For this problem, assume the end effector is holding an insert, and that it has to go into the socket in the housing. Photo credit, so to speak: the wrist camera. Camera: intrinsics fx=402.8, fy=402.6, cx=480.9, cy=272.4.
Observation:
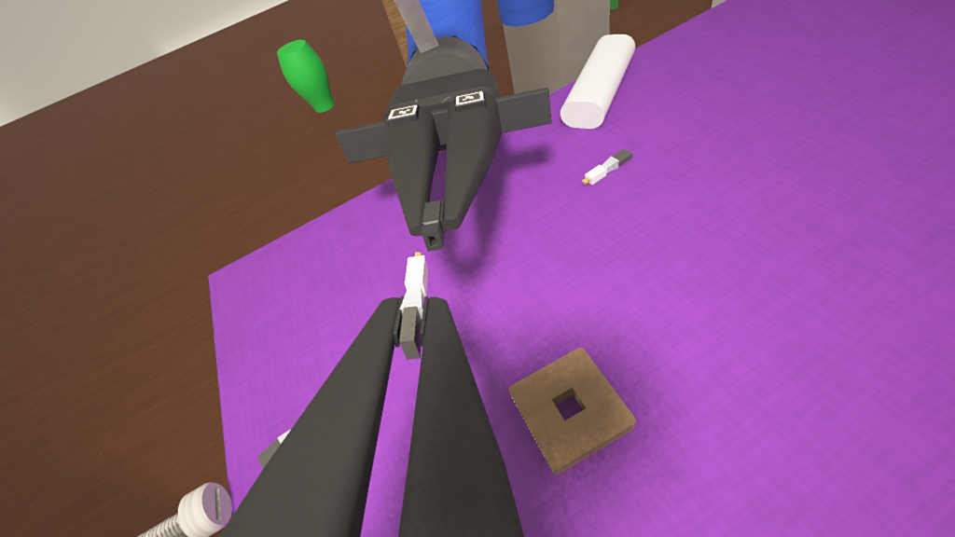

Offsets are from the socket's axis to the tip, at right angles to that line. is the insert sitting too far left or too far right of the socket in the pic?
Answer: too far left
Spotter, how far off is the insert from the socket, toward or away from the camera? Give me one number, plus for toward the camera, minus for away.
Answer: -3.5 mm
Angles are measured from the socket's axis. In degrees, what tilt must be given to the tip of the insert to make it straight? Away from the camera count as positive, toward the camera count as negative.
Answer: +3°
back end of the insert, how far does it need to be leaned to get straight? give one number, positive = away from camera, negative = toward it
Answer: -3°
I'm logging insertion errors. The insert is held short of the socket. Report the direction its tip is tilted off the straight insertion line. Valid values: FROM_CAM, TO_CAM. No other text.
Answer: TO_CAM
